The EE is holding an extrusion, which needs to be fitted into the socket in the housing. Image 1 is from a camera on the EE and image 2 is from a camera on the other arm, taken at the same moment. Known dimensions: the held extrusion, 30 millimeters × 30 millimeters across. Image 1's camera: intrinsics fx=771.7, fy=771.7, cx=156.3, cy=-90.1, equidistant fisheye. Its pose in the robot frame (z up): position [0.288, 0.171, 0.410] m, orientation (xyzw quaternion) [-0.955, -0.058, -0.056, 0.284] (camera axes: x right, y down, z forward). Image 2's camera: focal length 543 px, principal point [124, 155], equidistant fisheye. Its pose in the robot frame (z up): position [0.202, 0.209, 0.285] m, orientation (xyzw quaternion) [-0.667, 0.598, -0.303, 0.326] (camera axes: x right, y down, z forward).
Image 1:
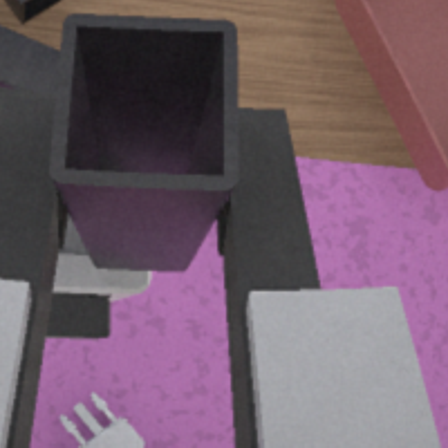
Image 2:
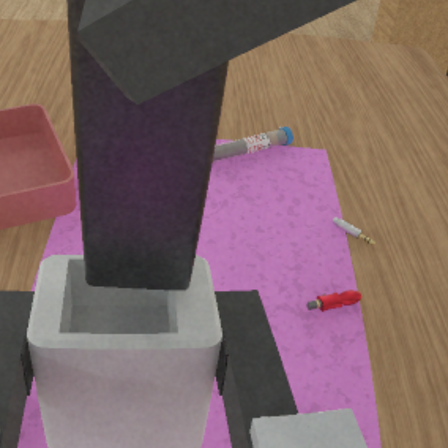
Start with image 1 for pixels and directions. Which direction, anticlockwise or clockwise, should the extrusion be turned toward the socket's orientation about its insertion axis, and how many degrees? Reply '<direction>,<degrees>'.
anticlockwise,3

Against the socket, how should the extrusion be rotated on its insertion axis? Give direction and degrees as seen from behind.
Anticlockwise 3°

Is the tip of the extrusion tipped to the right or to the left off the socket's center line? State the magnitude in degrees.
16° right

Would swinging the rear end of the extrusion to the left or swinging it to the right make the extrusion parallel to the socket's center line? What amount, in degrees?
16° right

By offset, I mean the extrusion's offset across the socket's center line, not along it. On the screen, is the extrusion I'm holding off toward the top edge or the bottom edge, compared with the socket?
bottom

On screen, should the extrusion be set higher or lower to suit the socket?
higher
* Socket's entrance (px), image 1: [92, 207]
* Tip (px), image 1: [142, 224]
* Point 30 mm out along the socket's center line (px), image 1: [116, 188]
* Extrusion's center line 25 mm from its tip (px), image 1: [142, 210]
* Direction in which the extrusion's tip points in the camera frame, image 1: [-0.02, 0.54, 0.84]
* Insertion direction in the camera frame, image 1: [-0.30, 0.53, 0.79]
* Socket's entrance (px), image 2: [119, 293]
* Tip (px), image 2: [139, 246]
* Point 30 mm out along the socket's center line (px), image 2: [118, 206]
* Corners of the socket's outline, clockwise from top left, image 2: [68, 258], [170, 259], [178, 333], [58, 332]
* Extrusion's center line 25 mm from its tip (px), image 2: [142, 190]
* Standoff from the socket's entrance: 5.8 mm
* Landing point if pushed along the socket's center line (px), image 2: [139, 261]
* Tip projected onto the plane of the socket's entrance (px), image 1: [137, 227]

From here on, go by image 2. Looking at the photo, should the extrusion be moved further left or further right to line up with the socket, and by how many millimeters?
Further left, 5.9 mm

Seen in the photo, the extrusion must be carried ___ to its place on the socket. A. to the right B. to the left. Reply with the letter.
B
